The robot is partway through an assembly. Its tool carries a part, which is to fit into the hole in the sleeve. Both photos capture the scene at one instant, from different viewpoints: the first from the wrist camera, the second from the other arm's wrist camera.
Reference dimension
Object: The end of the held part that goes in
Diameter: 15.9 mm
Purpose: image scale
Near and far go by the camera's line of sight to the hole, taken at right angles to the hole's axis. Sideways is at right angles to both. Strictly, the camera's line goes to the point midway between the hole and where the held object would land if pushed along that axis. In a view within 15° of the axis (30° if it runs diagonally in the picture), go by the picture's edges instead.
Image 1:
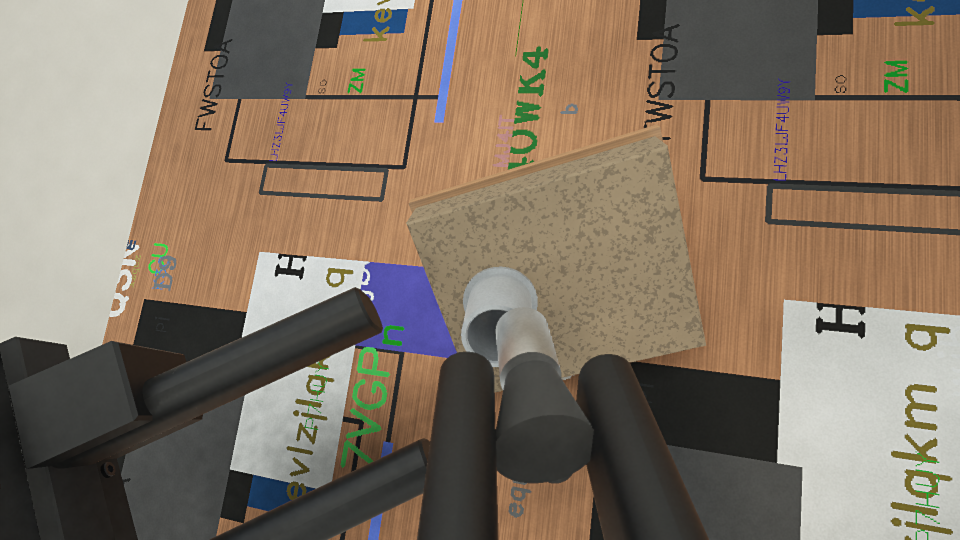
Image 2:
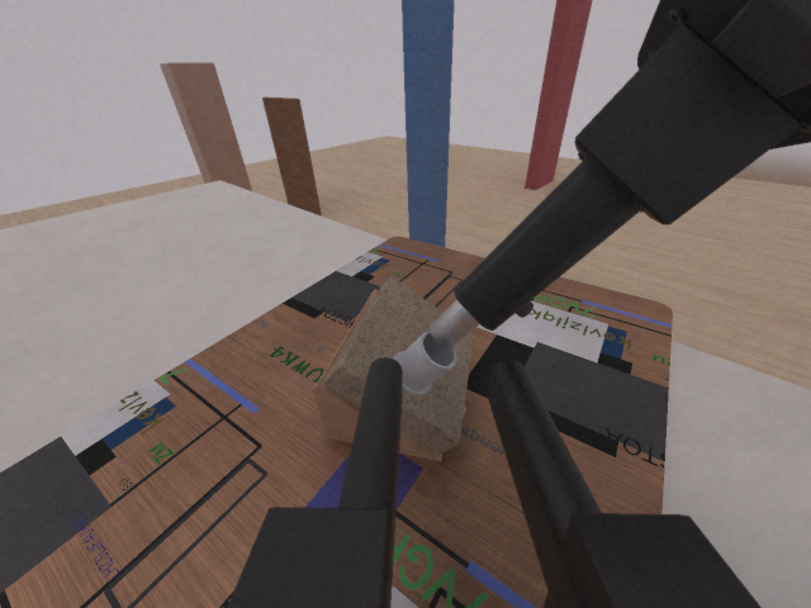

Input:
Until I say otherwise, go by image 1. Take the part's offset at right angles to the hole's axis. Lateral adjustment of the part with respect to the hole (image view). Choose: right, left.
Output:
Left

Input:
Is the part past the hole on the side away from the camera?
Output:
No

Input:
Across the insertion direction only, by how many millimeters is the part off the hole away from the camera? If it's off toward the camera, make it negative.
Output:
-3.7 mm

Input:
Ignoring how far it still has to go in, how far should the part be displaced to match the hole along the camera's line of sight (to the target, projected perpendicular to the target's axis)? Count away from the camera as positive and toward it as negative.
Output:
+3.7 mm

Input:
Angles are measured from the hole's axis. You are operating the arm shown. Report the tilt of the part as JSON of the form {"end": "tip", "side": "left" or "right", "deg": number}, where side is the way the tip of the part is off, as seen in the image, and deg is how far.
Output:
{"end": "tip", "side": "left", "deg": 5.8}

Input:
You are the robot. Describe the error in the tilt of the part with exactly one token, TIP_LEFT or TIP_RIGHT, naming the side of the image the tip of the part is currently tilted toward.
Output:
TIP_LEFT

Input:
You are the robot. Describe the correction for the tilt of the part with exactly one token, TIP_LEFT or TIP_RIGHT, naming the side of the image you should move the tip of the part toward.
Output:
TIP_RIGHT
